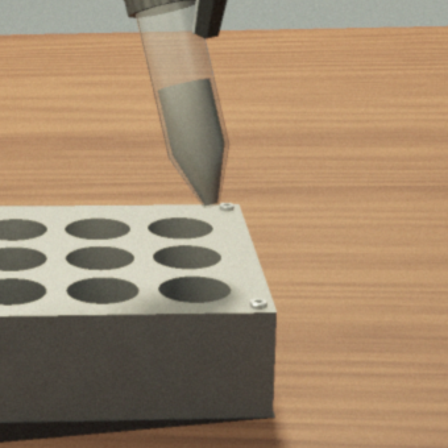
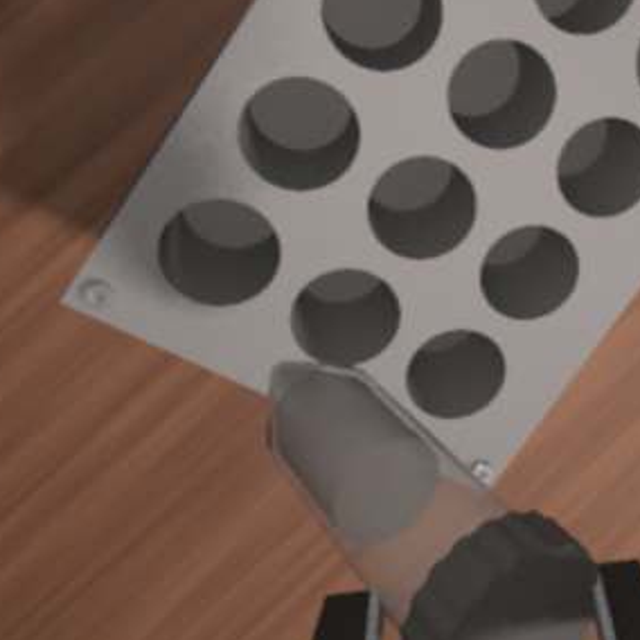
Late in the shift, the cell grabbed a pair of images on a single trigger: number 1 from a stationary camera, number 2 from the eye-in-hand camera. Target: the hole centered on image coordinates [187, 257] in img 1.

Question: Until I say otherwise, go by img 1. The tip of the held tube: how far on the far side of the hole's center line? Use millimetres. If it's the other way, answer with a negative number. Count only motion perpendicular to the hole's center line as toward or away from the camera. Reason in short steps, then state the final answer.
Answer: Img 1: tip at (211, 206), hole at (187, 257)
Img 2: tip at (283, 373), hole at (346, 318)
Let g be the gap along the axis, d the offset away from img 1's camera, and s the offset to the right in img 1
s ≈ 8.5 mm
In img 1 it looks 17.8 mm out along the axis: 0.94 g + 0.35 d = 17.8
In img 2 it looks -13.3 mm across the axis (right is positive): 0.73 d - 0.68 s = -13.3
Solving: g = 22.8 mm, d = -10.3 mm
Answer: -10.3
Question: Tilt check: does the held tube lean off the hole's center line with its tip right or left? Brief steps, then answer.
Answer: Tip at (211, 206)
50 mm back along its center line: (180, 68)
If it were straight, that would be at (215, 68)
The difference has a component of 35.1 px left
At about 2.87 px/mm, that's 35.1 / 2.87 = 12.2 mm
Its back end leans asin(12.2 / 50) = 14° that way, so its tip points right
Answer: right
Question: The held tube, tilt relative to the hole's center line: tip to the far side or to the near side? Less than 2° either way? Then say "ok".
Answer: near side
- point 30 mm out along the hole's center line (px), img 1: (188, 178)
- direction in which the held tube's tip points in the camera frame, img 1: [0.22, 0.97, -0.04]
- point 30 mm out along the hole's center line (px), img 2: (352, 385)
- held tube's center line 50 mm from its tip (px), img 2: (406, 511)
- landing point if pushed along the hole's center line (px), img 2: (285, 322)
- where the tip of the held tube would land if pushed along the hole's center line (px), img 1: (210, 267)
